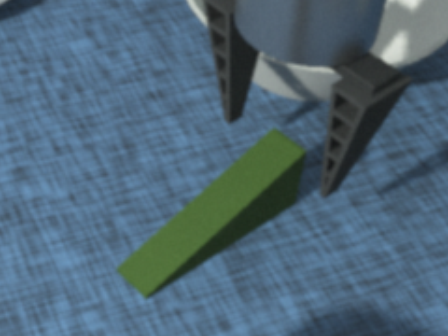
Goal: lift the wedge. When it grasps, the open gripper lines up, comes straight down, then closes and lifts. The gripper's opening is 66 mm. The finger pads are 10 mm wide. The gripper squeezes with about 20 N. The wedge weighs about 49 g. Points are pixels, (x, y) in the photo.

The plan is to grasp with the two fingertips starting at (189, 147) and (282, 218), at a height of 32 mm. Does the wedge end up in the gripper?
No.
